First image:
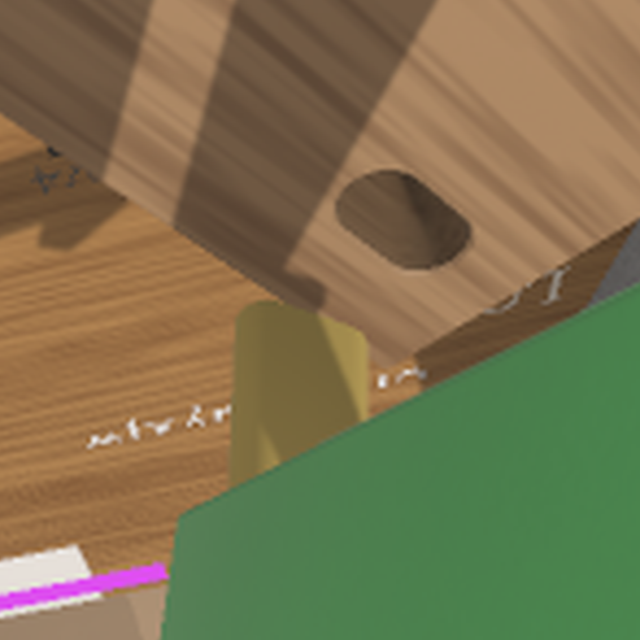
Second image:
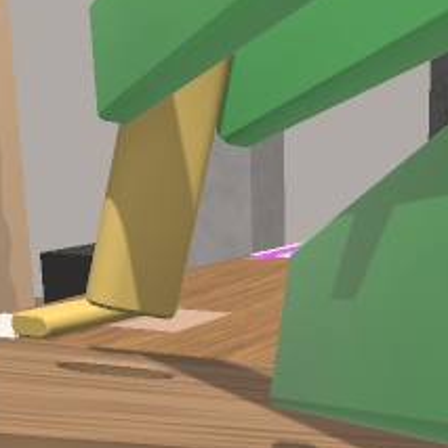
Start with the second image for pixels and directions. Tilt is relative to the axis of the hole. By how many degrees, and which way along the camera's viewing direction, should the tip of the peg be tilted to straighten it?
2° away from the camera

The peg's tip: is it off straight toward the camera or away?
Toward, by 2°.

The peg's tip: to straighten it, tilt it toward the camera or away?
Away, by 2°.

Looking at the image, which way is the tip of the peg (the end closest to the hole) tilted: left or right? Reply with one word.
left

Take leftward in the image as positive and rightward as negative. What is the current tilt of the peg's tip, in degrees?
6°

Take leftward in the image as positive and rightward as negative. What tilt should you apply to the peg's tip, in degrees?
-6°

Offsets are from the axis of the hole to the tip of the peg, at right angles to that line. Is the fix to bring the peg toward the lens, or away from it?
Toward the lens, 12.7 mm.

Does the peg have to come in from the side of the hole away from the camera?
Yes

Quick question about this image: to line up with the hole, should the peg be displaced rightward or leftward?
It should be displaced leftward.
